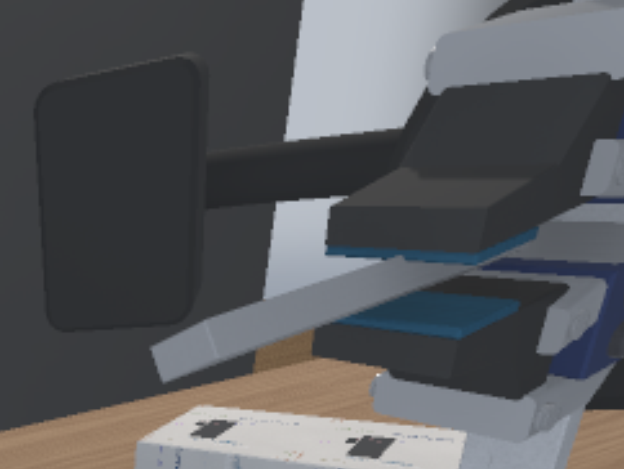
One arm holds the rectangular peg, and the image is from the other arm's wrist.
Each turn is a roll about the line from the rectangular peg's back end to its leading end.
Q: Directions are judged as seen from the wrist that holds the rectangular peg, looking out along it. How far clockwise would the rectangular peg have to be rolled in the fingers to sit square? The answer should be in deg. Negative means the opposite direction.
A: -29

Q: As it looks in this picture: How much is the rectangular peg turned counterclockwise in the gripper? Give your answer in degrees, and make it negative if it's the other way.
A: 29

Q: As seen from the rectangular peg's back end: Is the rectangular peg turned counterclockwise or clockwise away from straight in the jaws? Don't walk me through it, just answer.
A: clockwise
